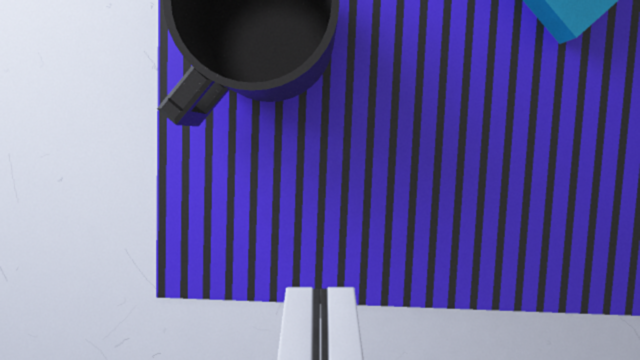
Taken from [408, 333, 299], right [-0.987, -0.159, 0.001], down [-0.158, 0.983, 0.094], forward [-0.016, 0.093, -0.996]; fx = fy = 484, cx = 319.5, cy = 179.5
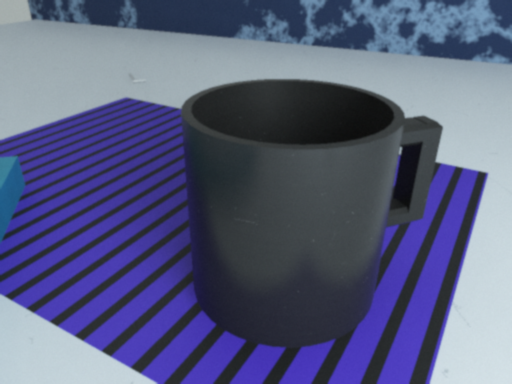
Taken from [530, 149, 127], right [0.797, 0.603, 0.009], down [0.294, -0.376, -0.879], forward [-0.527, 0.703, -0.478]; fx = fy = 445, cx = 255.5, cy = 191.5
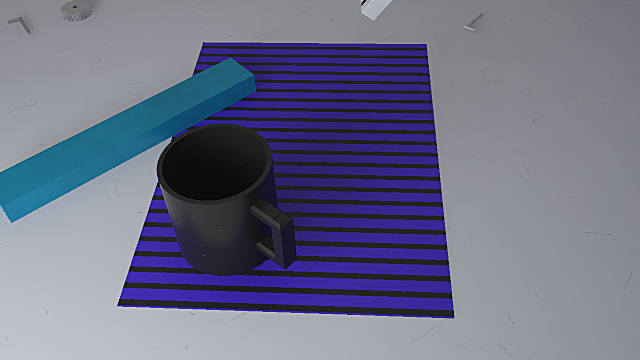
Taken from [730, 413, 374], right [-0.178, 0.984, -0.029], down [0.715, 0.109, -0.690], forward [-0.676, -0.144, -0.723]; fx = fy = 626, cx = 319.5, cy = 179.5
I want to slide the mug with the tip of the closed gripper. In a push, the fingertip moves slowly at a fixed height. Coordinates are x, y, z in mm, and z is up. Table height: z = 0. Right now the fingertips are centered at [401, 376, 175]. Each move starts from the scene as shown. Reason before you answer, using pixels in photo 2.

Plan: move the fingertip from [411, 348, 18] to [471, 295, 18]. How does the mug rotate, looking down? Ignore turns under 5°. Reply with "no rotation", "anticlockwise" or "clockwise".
Center of mass: [299, 212]
Path: [298, 167] to [352, 248]
Looking along the push, its line passes 21 mm left of the center of mass.
Pushing on the left turns it clockwise.
Answer: clockwise

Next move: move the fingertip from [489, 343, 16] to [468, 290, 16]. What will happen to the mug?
Center of mass: [299, 212]
Path: [433, 220] to [341, 257]
Looking along the push, its line passes 15 mm left of the center of mass.
Pushing on the left turns it clockwise.
Answer: It slides, and turns clockwise by about 10° (seen from above).

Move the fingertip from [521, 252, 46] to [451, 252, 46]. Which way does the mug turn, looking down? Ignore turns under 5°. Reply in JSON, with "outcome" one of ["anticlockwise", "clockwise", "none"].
Center of mass: [299, 212]
Path: [464, 307] to [251, 220]
Looking along the push, its line passes 33 mm left of the center of mass.
Pushing on the left turns it clockwise.
Answer: {"outcome": "clockwise"}

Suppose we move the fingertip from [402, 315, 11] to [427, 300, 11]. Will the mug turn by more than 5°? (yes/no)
Center of mass: [299, 212]
Path: [251, 195] to [272, 223]
The line of the push goes through the center of mass.
That leaves almost no lever to turn it.
Answer: no
